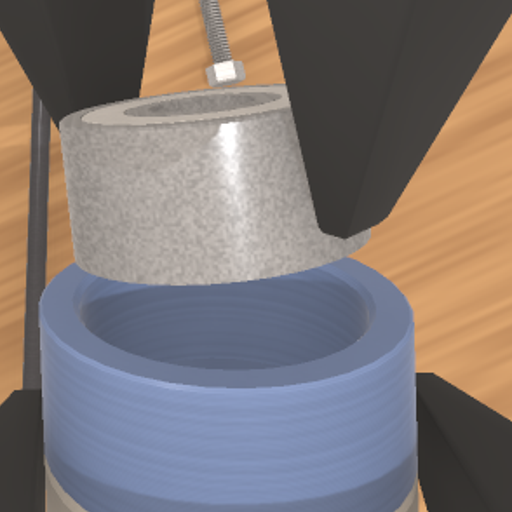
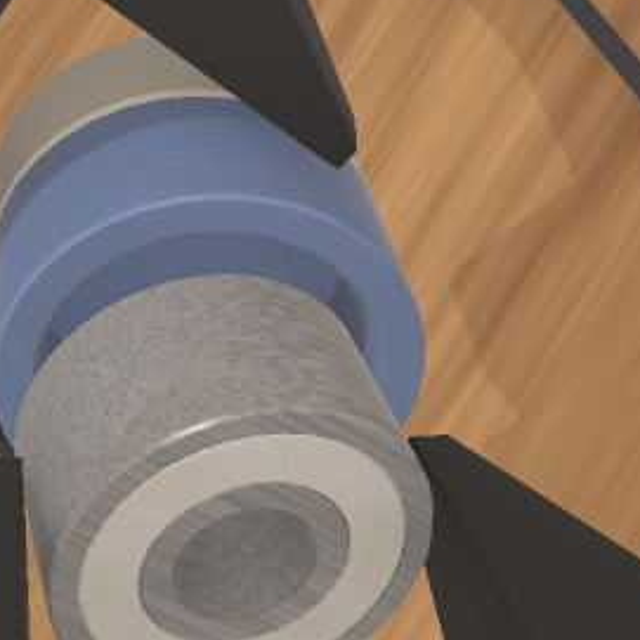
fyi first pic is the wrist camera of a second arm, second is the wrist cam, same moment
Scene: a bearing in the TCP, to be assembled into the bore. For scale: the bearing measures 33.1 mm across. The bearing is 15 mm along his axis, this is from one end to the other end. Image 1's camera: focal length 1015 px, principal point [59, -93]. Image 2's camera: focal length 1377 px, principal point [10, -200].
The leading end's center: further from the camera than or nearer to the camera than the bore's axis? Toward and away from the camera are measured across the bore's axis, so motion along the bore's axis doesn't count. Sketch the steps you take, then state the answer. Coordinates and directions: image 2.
Image 2: leading end at [191, 419], bore at [208, 376]
Image 1: leading end at [219, 240], bore at [220, 297]
Let g be the gap along the axis, d the offset away from image 2's camera, and s the offset to the right in image 2
s ≈ -2.4 mm
In image 2 it looks 3.3 mm out along the axis: 0.7 g + 0.71 d + 0.01 s = 3.3
In image 1 it looks 5.9 mm out along the axis: 0.92 g + 0.33 d + 0.21 s = 5.9
Solving: g = 8.2 mm, d = -3.4 mm
=> nearer
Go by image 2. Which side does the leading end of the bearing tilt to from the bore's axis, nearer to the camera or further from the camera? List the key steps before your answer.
If it were straight, the bearing would be seen about 46° from end-on
It's seen about 49° from end-on
Its tail end leans 49 - 46 = 3° further from the camera, so its leading end points nearer to the camera
=> nearer
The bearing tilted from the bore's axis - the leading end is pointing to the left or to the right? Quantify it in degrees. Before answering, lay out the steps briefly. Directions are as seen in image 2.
Leading end at [191, 419]
10 mm back along its center line: [225, 510]
If it were straight, that would be at [207, 510]
The difference has a component of 17.1 px to the right
At about 11.72 px/mm, that's 17.1 / 11.72 = 1.5 mm
Its tail end leans asin(1.5 / 10) = 9° that way, so its leading end points to the left
=> left, 9 degrees
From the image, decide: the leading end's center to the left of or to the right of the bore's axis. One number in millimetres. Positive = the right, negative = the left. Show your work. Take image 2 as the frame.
Leading end at [191, 419], bore at [208, 376]
Gap along the axis ≈ 8.3 mm
Pushed straight in, it lands at [179, 352]
Its miss has a component of 24.4 px to the left
Scale that way ≈ 10.2 px/mm
Offset = 24.4 / 10.2 = 2.4 mm
=> -2.4
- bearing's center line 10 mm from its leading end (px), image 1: [208, 151]
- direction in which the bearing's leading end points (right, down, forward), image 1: [0.12, 0.99, -0.09]
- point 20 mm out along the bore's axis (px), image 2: [244, 553]
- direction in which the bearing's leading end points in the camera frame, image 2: [-0.17, -0.37, 0.91]
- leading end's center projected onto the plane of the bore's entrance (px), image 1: [222, 312]
